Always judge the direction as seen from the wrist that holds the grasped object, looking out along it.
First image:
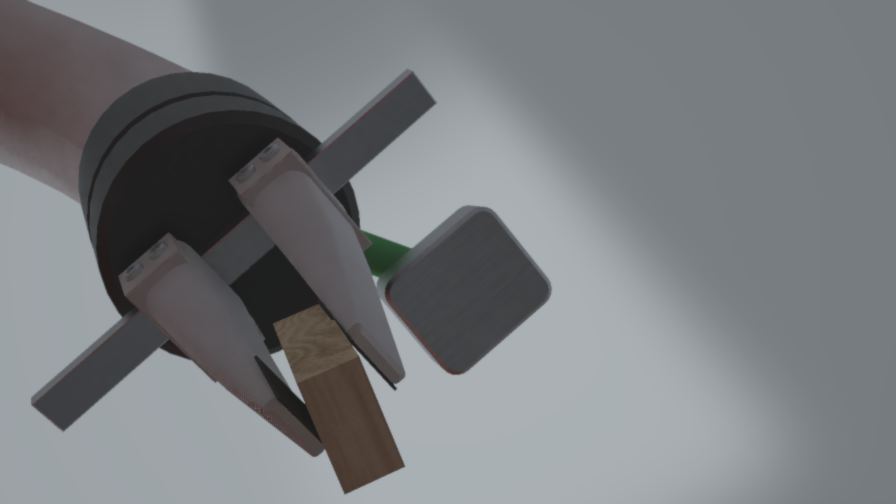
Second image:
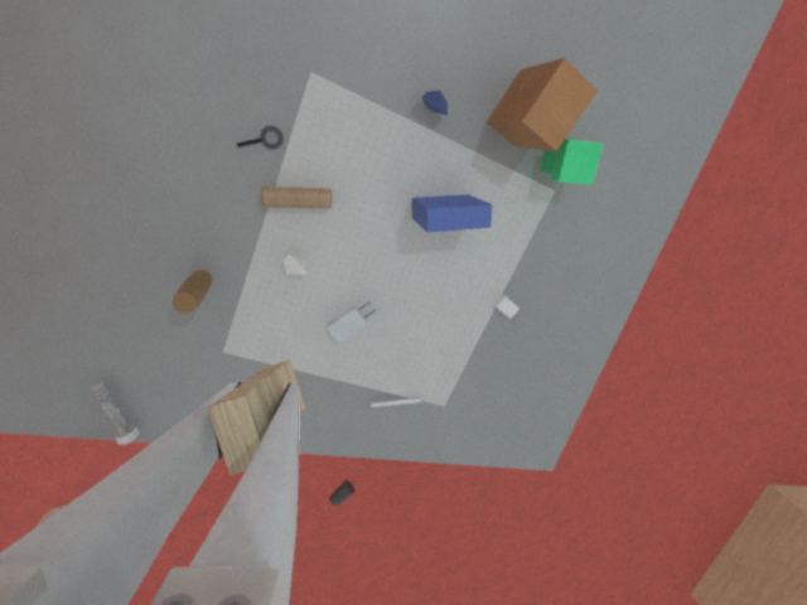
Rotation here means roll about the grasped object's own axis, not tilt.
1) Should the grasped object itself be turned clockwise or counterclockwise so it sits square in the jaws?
Clockwise

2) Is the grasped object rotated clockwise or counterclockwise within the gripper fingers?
Counterclockwise
